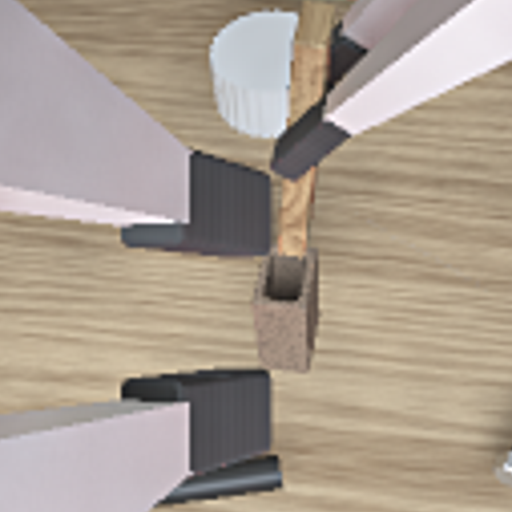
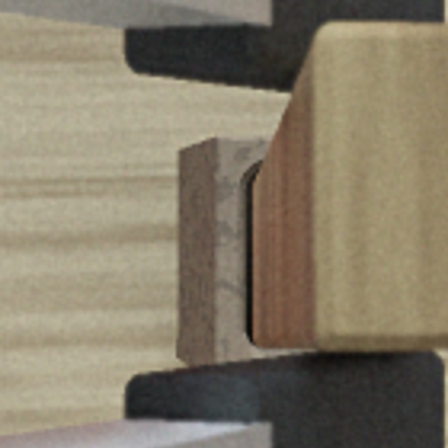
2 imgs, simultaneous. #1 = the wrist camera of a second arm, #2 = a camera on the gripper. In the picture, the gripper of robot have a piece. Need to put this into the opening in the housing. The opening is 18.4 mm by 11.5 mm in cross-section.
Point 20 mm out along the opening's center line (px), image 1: [282, 236]
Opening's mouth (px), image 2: [304, 259]
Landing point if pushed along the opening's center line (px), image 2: [265, 259]
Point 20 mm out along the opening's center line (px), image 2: [339, 263]
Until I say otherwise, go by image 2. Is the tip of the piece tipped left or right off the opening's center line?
Right
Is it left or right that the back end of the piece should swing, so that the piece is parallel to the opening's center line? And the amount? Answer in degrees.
Right, 6°
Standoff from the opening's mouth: 21.0 mm
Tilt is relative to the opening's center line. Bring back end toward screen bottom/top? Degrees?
Toward screen bottom, 3°
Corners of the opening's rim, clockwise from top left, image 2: [245, 165], [363, 165], [363, 353], [245, 355]
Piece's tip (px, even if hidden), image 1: [294, 236]
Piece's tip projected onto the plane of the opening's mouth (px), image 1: [297, 276]
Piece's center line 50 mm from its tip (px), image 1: [304, 131]
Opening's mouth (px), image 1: [285, 274]
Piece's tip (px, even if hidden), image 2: [298, 263]
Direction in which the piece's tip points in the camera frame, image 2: [-0.14, 0.06, 0.99]
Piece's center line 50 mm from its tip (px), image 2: [340, 232]
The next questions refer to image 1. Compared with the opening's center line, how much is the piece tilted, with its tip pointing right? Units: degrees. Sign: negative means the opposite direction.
-5
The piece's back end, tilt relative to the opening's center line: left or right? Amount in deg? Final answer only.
Right, 5°
